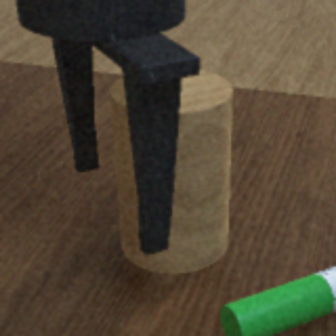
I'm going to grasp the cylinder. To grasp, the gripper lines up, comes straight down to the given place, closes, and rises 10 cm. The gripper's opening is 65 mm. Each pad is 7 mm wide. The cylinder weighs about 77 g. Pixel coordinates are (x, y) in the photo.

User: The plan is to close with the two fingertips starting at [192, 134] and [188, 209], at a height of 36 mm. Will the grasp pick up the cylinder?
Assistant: Yes.
